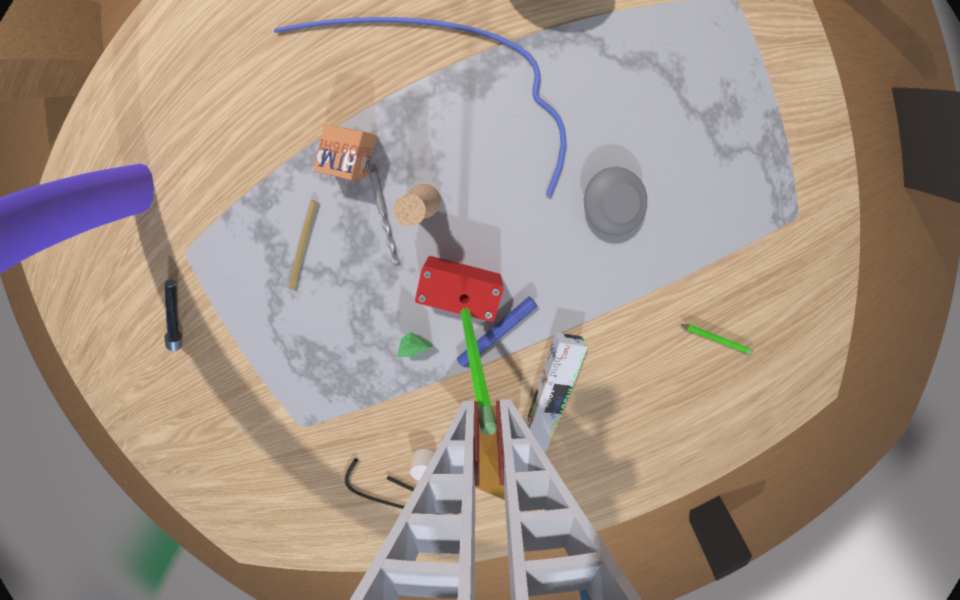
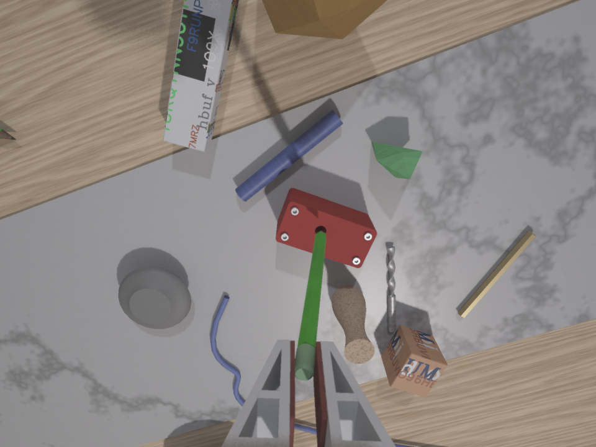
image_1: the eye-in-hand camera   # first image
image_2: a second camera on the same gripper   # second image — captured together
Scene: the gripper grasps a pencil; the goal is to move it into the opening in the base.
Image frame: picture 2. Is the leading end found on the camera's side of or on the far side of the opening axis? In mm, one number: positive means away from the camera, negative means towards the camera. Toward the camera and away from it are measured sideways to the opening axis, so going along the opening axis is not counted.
-3.6

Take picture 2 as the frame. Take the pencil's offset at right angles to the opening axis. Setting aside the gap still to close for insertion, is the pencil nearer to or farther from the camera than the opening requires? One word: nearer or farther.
nearer
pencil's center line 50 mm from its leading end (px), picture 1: (470, 340)
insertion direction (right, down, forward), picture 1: [0.00, -0.38, 0.93]
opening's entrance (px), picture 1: (464, 298)
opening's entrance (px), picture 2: (320, 231)
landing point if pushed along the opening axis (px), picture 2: (320, 226)
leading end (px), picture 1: (464, 307)
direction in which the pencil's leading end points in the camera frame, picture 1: [-0.12, -0.38, 0.92]
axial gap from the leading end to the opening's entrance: 7.9 mm

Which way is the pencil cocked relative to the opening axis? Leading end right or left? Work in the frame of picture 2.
right
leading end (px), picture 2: (321, 230)

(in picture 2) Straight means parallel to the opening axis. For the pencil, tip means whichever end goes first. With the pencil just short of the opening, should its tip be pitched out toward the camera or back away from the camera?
Out toward the camera

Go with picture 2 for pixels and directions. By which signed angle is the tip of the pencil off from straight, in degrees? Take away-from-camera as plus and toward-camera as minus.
+2°
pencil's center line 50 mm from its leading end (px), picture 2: (316, 267)
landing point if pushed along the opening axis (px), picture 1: (464, 303)
